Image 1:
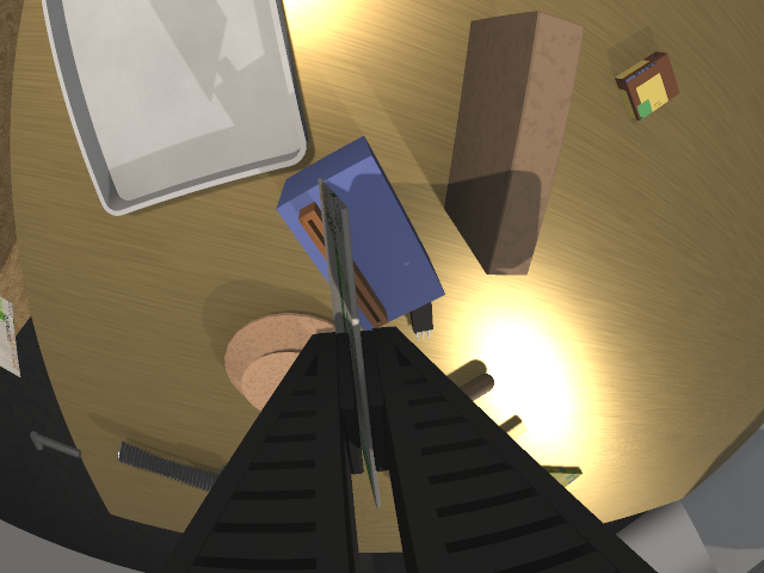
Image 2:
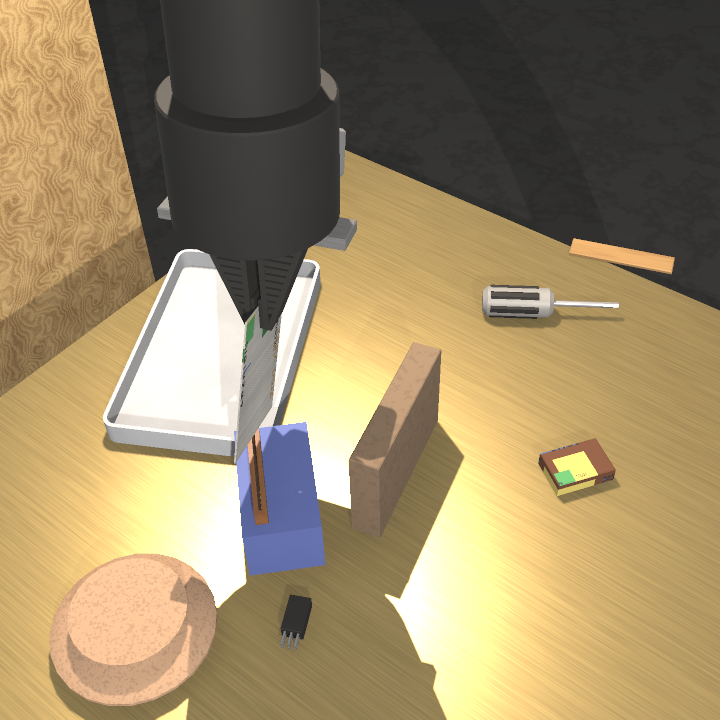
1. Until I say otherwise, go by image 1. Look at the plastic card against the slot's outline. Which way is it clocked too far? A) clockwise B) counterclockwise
A
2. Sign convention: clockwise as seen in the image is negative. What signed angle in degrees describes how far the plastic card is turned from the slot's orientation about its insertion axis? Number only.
-25
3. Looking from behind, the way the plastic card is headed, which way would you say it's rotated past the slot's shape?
Clockwise.
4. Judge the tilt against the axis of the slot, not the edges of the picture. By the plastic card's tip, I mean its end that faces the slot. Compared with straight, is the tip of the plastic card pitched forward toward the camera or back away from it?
The tip is pitched back away from the camera.
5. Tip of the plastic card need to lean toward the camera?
Yes
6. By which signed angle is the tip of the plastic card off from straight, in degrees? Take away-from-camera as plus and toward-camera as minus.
+15°
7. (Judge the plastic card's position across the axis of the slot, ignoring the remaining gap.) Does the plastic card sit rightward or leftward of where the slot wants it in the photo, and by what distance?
Leftward, 7 mm
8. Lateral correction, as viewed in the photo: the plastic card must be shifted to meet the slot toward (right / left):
Right
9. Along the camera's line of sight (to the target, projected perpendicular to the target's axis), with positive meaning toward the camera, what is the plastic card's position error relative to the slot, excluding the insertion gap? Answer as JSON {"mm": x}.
{"mm": 15}
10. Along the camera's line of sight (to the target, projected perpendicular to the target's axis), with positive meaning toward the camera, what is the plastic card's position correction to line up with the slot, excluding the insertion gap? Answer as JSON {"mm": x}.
{"mm": -15}
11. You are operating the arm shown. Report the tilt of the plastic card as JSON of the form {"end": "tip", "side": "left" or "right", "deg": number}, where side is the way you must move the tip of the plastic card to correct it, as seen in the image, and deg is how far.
{"end": "tip", "side": "right", "deg": 4}
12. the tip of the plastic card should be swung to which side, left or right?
right
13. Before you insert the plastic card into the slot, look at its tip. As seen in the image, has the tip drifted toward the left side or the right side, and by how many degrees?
The left side, 4 degrees
